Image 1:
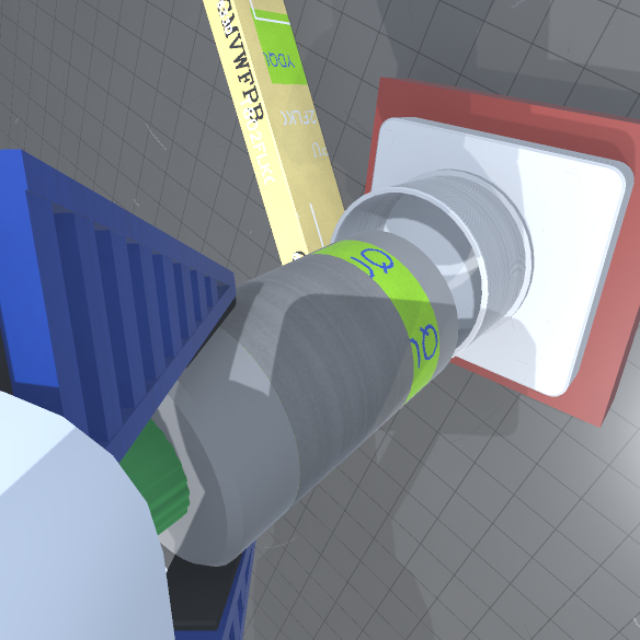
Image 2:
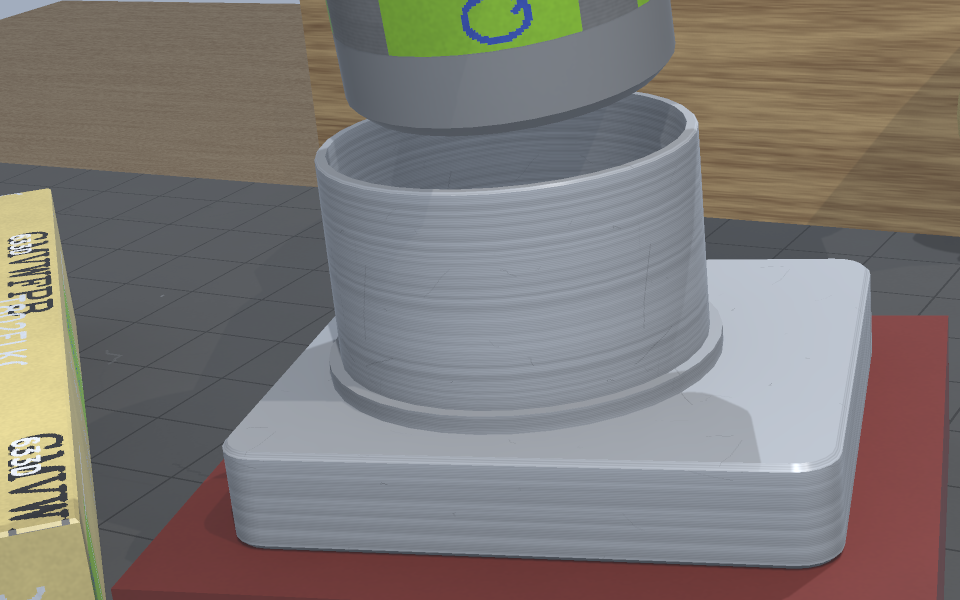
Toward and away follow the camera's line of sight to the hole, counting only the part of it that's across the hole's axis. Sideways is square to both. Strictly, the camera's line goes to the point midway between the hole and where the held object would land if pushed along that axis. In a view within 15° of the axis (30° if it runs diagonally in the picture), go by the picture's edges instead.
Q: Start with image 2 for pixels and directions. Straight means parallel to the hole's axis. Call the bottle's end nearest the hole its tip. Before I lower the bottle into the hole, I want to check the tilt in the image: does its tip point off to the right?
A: Yes

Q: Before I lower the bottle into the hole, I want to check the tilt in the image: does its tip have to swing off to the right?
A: No

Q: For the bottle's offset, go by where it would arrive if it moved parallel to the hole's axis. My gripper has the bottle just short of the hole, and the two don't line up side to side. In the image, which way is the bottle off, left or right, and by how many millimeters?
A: Right, 2 mm

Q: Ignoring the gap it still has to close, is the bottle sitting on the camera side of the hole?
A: Yes

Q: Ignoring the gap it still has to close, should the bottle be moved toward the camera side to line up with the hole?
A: No

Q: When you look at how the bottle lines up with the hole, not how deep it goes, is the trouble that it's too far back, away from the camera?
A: No

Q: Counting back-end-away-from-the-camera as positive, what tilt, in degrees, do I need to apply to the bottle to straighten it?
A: 5.2 degrees
